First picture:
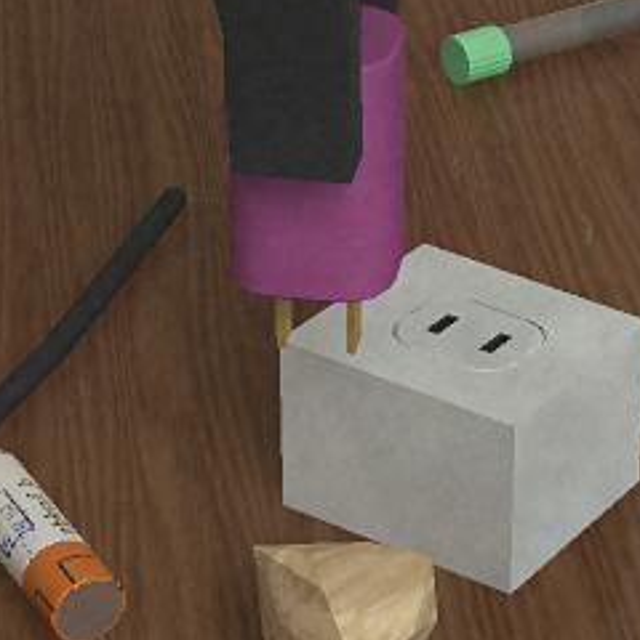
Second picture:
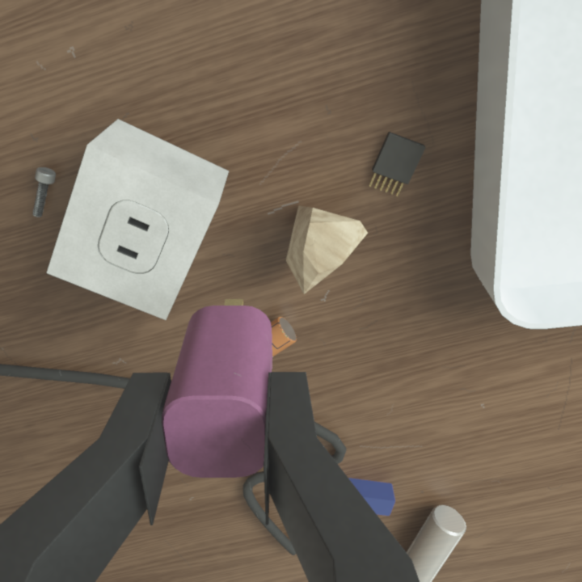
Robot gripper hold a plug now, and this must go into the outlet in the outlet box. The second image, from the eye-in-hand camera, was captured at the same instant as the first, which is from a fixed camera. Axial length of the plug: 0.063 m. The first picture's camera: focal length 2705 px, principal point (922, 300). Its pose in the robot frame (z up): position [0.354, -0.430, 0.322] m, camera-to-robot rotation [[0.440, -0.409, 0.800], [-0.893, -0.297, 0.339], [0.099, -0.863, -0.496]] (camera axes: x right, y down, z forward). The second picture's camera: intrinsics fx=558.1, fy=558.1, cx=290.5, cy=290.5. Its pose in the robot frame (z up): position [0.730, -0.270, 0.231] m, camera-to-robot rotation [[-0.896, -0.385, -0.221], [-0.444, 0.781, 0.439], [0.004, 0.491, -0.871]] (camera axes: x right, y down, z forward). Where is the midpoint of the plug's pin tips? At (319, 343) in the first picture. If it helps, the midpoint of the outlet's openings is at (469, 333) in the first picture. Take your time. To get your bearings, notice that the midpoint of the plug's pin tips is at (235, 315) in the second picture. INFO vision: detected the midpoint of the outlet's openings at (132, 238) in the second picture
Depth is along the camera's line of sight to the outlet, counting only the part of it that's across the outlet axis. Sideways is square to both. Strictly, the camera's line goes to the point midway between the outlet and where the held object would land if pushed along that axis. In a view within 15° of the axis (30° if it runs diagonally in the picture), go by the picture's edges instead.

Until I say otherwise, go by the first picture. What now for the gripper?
Twist the plug 27° clockwise, as seen from its back end. Move the plug 28 mm right and 35 mm to the far side. Then push it straight in.
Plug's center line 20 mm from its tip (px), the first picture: (318, 248)
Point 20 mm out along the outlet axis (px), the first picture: (470, 246)
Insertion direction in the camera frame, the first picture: [-0.10, 0.86, 0.50]
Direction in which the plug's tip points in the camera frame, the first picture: [-0.10, 0.86, 0.49]
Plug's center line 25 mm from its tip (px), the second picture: (228, 356)
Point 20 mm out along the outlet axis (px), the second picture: (118, 262)
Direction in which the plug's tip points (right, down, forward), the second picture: [0.00, -0.49, 0.87]
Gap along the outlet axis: 19 mm
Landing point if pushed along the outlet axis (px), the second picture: (239, 290)
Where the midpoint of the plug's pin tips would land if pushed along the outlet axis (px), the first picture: (320, 428)
